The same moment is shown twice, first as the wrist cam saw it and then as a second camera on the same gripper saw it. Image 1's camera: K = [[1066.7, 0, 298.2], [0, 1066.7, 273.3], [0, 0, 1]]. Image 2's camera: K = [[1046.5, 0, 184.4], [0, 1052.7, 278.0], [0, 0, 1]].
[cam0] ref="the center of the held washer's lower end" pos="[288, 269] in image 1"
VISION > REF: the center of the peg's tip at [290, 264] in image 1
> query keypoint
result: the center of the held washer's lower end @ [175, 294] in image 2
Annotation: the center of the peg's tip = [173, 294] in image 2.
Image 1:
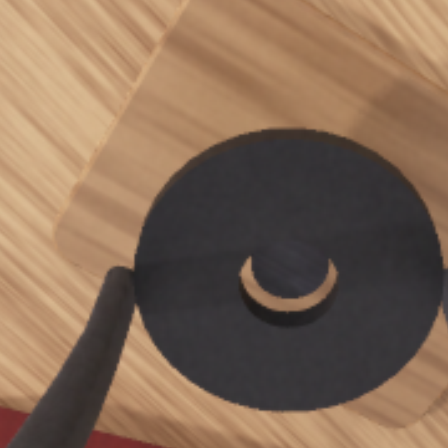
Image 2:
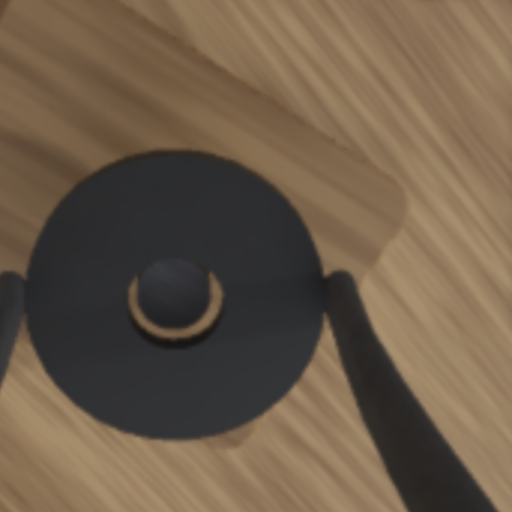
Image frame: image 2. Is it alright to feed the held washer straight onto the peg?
Yes. It's lined up and straight, so push it straight on.
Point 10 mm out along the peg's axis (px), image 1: [290, 301]
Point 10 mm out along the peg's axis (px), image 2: [173, 320]
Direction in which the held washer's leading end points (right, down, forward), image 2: [-0.01, -0.32, 0.95]
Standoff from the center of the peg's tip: 1 mm
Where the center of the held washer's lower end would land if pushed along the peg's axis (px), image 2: [175, 292]
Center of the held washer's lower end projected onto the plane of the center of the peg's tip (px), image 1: [288, 267]

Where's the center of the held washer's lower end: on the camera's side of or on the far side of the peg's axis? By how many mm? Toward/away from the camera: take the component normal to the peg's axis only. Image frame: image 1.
0 mm
